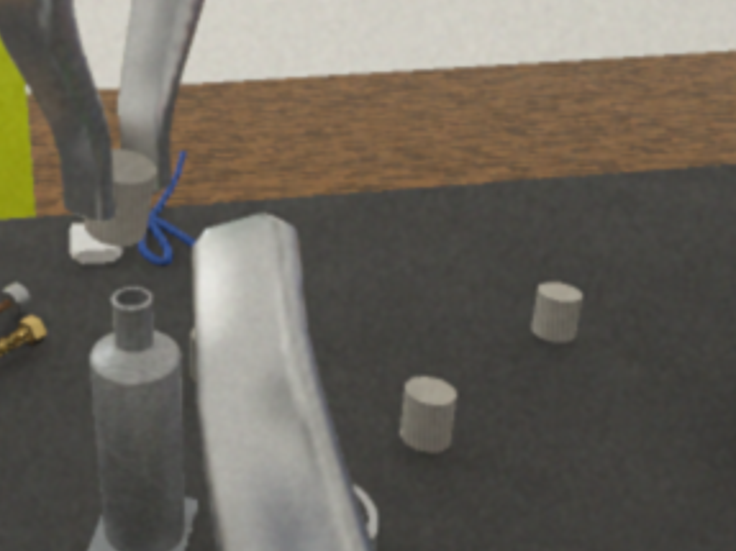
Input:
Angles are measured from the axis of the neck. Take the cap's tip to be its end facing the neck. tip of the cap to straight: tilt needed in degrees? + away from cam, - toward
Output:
-9°
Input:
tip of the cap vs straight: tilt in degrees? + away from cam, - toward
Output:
+9°
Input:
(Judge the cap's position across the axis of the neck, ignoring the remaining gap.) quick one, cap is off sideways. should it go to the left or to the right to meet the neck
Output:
to the right
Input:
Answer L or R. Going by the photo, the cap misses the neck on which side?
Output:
L
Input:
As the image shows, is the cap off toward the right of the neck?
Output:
No
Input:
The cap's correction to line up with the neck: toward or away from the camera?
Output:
Toward
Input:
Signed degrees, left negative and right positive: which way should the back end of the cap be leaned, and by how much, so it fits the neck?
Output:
-10°
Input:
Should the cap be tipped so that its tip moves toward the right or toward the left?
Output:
Its tip should move toward the right.
